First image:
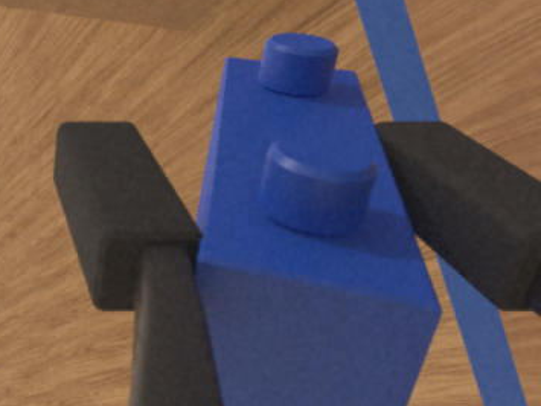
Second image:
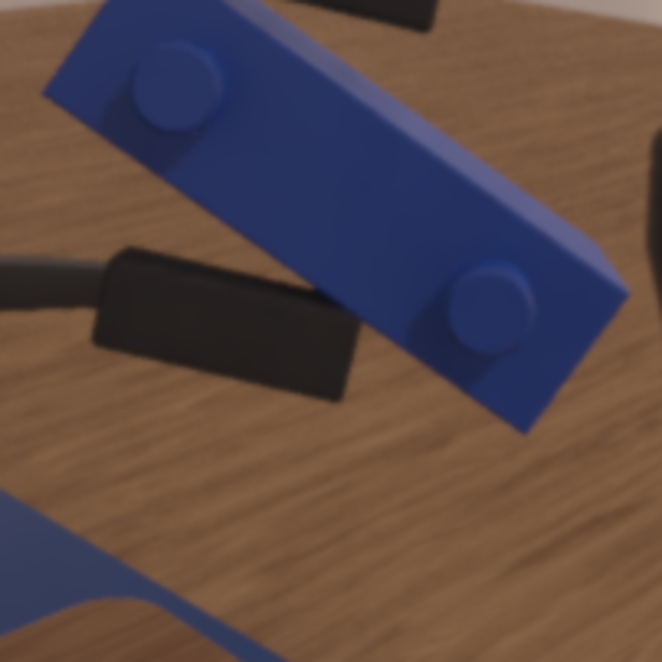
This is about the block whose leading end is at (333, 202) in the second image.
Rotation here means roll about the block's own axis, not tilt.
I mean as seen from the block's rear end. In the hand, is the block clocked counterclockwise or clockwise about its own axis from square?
Counterclockwise

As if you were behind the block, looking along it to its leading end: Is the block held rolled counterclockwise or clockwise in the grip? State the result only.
Counterclockwise

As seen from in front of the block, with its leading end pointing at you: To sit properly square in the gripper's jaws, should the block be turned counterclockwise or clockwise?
Counterclockwise

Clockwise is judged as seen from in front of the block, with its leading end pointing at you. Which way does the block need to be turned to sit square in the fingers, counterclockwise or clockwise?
Counterclockwise
